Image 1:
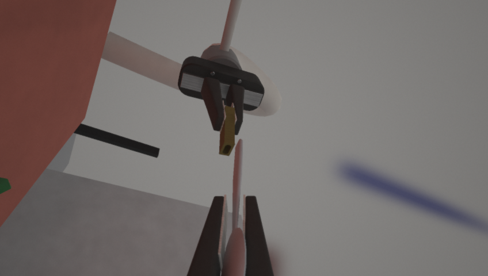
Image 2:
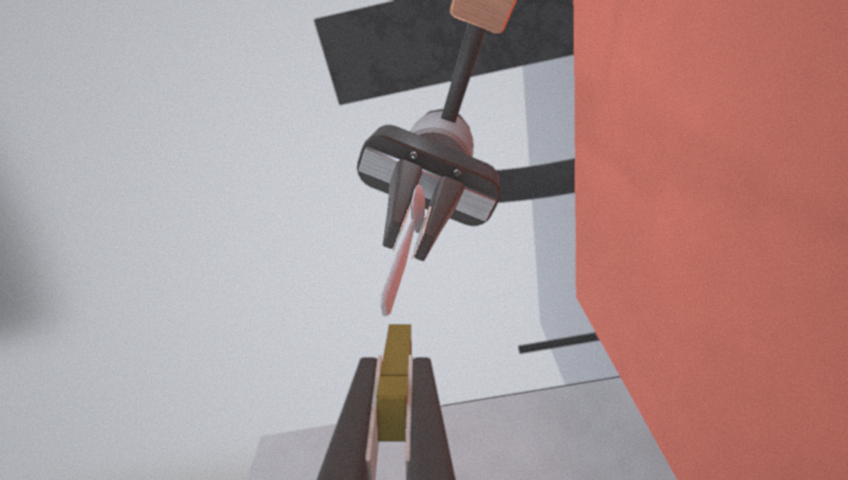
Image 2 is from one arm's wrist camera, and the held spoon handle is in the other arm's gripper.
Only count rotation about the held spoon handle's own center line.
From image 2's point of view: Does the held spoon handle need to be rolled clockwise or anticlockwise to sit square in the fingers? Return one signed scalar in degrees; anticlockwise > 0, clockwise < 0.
-26

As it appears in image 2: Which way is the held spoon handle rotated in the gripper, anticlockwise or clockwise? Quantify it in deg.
anticlockwise, 26 degrees

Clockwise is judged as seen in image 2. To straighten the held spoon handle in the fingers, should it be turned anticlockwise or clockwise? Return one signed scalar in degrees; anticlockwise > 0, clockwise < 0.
-26
